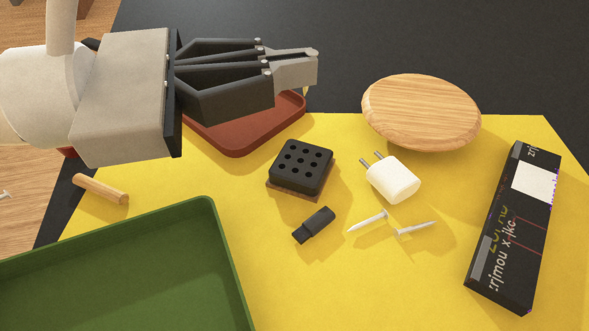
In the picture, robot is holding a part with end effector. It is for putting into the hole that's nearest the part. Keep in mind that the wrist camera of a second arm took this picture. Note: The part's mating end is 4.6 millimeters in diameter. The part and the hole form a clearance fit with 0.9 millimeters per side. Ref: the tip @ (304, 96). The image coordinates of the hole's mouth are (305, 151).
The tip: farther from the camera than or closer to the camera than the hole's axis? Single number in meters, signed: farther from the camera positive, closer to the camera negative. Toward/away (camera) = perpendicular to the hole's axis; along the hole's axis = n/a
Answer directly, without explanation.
0.001
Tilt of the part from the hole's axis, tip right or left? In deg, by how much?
7.5° left
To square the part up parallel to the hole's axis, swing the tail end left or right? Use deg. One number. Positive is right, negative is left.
-7.5
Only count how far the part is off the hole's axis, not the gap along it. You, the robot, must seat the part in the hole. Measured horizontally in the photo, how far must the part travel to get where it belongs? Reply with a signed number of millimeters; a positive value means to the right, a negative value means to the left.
+3 mm
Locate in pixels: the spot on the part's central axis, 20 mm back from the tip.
(307, 75)
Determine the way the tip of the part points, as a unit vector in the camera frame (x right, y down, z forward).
[-0.13, 0.68, 0.72]
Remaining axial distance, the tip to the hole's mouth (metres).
0.064 m
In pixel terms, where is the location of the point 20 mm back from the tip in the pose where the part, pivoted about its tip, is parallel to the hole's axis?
(304, 75)
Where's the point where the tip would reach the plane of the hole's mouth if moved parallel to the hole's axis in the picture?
(303, 150)
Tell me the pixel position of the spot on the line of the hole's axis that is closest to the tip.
(307, 96)
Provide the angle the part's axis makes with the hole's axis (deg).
7.7
